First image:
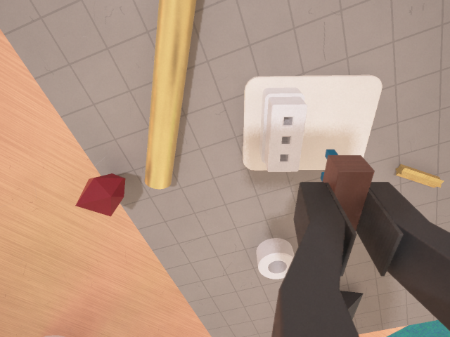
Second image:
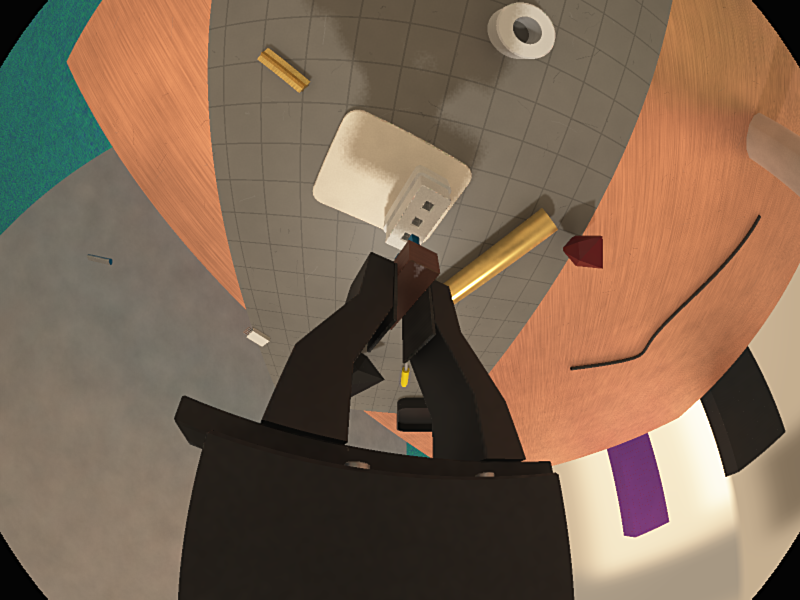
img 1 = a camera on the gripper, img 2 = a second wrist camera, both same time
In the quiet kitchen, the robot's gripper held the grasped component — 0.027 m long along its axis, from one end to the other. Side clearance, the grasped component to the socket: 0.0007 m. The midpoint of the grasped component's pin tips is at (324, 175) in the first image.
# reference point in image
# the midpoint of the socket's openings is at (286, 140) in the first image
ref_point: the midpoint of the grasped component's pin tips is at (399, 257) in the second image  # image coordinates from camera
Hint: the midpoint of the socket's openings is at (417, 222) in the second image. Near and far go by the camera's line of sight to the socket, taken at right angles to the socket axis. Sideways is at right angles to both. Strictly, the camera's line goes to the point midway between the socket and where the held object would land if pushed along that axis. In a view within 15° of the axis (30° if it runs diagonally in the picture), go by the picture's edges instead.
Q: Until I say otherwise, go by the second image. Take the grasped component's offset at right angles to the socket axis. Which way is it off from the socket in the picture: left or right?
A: Left

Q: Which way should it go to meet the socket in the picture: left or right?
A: Right

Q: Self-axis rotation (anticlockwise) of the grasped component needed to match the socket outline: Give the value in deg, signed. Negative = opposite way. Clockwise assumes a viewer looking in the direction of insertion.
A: 0.7

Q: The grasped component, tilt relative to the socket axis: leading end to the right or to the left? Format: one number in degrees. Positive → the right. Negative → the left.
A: 0.0

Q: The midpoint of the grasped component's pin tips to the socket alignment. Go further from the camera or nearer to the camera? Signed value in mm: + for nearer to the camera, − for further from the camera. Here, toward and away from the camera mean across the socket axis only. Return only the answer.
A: -5.1

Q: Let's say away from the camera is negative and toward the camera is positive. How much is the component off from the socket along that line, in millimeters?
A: +5.1 mm

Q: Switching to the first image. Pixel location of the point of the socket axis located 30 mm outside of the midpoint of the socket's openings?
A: (297, 166)

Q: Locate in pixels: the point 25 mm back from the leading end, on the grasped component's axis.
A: (343, 208)

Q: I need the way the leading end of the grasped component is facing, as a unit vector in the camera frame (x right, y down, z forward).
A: [0.00, -0.51, 0.86]

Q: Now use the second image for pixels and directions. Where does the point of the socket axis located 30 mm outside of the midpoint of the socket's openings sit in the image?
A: (419, 253)

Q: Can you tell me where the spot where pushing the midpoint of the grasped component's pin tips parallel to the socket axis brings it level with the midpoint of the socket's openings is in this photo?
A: (400, 215)

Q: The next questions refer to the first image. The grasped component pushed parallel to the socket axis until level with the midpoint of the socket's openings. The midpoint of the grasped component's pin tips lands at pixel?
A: (304, 139)

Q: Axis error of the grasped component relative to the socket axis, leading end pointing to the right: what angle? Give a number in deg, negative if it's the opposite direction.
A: 0.0

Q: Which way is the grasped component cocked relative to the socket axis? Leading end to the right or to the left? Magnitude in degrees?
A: 0.0°
